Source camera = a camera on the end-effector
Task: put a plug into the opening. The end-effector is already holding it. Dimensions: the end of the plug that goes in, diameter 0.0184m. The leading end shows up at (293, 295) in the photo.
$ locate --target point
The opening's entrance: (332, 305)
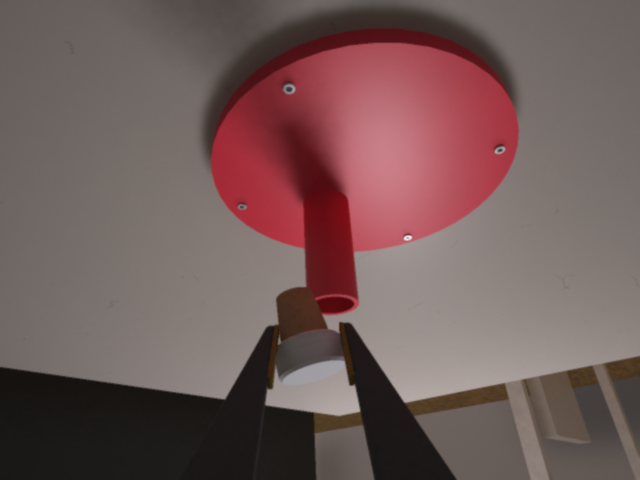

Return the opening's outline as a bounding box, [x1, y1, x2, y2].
[311, 296, 354, 313]
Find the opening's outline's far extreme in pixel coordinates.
(332, 313)
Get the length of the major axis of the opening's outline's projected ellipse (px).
43 px
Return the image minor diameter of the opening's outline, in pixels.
17 px
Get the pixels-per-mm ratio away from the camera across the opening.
0.9
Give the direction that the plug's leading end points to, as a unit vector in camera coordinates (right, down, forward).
[-0.27, -0.82, 0.51]
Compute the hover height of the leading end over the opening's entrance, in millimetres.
1.8 mm
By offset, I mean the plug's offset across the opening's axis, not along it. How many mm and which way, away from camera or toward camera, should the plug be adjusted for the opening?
15.6 mm away from the camera.
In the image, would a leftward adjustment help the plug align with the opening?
No
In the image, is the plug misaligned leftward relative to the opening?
Yes
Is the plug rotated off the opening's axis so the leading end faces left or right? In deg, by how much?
Left, 13 degrees
